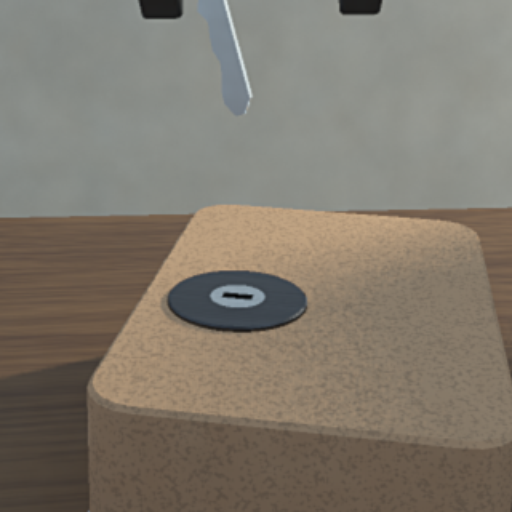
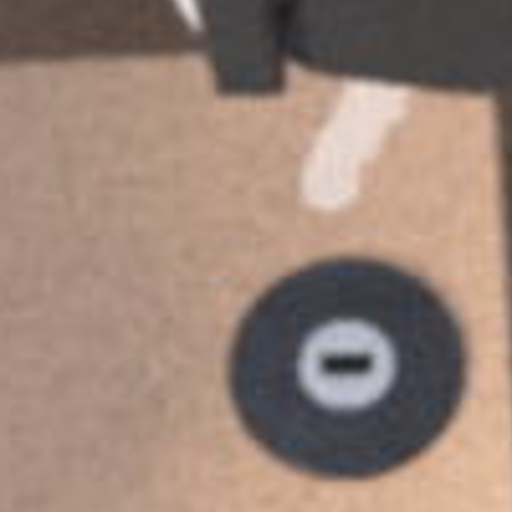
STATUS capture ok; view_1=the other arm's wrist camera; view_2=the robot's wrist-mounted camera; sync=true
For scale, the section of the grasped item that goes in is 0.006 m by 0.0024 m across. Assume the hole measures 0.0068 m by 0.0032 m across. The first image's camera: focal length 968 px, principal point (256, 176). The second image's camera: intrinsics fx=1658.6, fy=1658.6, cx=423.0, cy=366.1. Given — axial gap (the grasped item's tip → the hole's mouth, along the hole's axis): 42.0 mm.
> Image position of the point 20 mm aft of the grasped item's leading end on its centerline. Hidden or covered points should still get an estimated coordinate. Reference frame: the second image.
(371, 113)
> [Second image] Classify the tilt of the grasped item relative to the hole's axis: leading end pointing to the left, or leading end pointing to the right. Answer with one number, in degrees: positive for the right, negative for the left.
-16.9
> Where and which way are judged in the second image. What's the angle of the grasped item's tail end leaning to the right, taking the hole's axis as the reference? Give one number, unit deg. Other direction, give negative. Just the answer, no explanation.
16.9
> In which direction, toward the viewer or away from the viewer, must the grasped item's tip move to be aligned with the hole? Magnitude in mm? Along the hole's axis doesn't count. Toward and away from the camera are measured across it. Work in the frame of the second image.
2.5 mm toward
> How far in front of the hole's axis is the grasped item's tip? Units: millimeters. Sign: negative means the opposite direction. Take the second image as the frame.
-2.5
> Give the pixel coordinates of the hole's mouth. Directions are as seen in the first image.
(237, 296)
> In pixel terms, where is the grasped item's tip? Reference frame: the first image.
(241, 114)
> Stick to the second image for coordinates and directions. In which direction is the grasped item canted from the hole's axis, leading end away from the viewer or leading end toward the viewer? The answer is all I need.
Away
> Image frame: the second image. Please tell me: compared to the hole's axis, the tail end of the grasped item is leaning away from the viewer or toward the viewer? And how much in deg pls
4.1° toward
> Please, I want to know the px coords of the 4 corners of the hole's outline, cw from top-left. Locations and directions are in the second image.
(320, 354), (372, 352), (373, 374), (320, 377)
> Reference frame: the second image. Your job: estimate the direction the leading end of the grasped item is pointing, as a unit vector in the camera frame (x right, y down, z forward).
[-0.28, 0.33, 0.90]
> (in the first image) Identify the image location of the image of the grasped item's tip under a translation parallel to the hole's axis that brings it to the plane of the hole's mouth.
(235, 300)
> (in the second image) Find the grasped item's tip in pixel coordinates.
(323, 200)
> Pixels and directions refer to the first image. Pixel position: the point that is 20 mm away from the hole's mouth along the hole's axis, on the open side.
(240, 211)
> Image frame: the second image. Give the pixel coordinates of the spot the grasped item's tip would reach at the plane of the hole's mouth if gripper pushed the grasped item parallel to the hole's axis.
(346, 346)
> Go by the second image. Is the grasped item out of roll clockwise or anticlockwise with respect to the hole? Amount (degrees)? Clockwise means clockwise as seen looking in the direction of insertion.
Hard to tell from this view: probably between 15.0° clockwise and 13.0° anticlockwise. I'd look again from closer, or from another side.
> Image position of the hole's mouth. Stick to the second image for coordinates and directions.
(346, 364)
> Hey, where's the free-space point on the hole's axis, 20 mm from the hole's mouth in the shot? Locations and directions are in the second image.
(337, 303)
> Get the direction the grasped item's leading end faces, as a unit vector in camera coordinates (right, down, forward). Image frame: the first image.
[0.26, 0.94, 0.21]
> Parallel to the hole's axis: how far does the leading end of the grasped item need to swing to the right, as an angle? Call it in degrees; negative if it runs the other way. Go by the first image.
-16.7
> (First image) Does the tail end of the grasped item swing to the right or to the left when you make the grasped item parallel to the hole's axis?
Right
